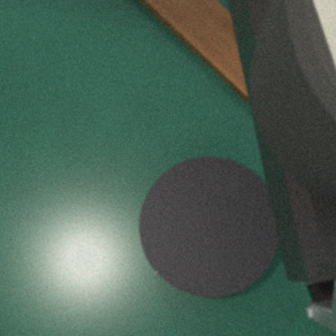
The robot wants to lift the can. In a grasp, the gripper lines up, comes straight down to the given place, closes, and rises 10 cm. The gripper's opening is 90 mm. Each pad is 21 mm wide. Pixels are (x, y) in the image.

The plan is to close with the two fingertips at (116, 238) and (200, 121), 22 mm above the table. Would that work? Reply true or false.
false
